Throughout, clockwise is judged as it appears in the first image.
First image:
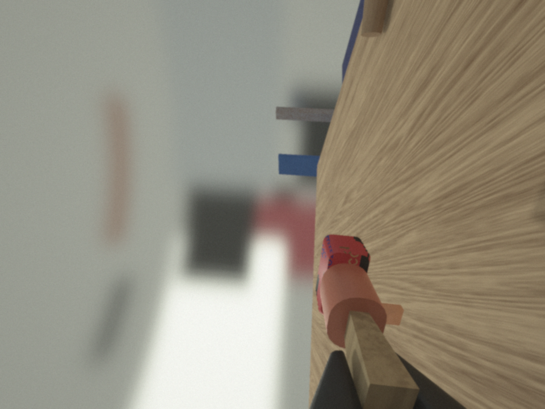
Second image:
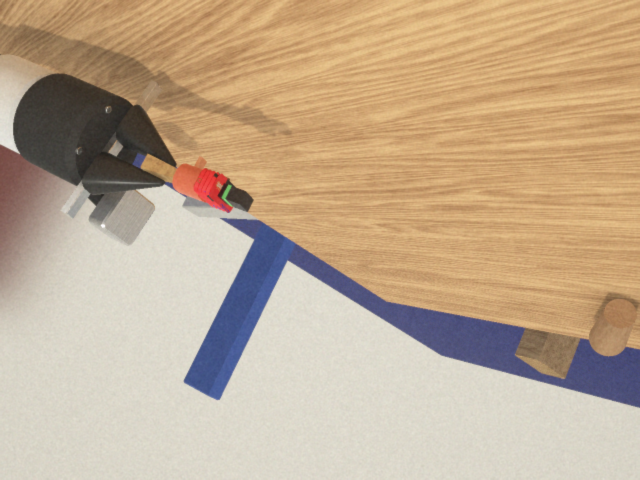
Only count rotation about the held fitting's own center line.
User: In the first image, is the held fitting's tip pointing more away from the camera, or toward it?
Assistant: Away
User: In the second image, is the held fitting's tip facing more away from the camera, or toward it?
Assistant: Toward
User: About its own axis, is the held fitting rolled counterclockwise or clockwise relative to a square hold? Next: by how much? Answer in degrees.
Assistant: Clockwise, 4.5 deg
